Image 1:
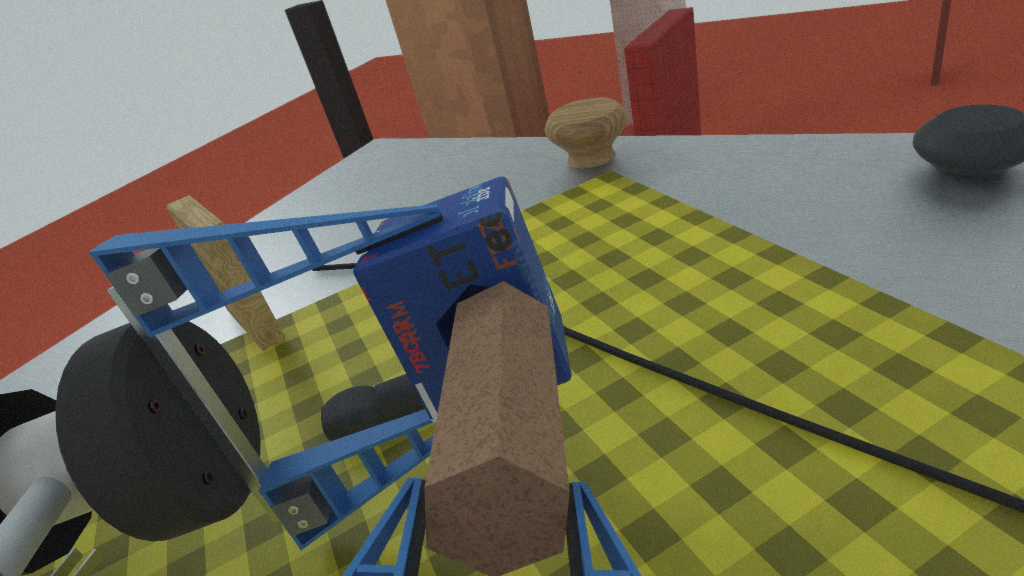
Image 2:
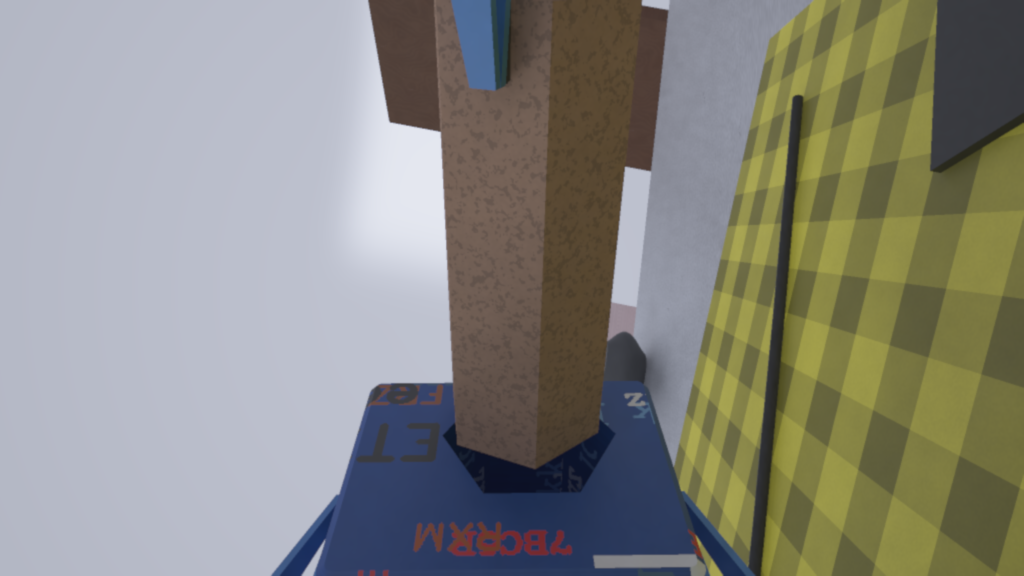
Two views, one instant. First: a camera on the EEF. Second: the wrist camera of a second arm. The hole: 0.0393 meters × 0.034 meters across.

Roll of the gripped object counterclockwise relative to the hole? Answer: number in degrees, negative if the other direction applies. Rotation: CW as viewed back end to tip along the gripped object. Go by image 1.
-23
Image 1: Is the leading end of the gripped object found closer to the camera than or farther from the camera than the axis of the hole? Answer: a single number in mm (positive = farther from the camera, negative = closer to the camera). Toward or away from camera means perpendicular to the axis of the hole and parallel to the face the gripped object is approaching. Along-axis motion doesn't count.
-3
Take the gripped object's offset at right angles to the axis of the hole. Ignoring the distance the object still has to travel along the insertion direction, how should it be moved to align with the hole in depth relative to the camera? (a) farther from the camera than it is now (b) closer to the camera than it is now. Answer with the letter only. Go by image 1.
a
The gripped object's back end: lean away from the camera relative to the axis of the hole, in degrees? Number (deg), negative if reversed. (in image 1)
+1
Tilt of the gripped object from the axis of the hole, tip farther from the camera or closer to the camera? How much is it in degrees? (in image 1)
Closer, 1 degree
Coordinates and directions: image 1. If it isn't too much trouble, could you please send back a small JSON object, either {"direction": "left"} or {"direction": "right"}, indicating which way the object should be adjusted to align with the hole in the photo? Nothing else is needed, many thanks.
{"direction": "left"}
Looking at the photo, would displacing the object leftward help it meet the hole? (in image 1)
Yes
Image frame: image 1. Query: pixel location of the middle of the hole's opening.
(490, 331)
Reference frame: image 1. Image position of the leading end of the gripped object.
(501, 327)
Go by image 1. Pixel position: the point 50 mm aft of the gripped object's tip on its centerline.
(499, 416)
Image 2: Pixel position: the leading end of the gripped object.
(522, 411)
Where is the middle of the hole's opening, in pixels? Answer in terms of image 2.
(529, 434)
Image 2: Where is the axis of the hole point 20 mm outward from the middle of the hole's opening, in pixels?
(530, 362)
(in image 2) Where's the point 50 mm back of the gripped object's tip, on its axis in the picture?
(527, 209)
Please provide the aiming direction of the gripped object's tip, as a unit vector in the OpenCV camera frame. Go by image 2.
[-0.01, 0.87, 0.50]
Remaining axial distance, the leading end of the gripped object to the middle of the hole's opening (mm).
3 mm
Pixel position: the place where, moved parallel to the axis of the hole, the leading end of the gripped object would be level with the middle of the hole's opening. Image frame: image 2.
(522, 420)
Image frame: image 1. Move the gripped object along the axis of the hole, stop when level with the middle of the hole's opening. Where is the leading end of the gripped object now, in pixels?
(501, 324)
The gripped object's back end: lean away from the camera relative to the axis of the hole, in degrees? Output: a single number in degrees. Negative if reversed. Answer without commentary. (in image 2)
-1
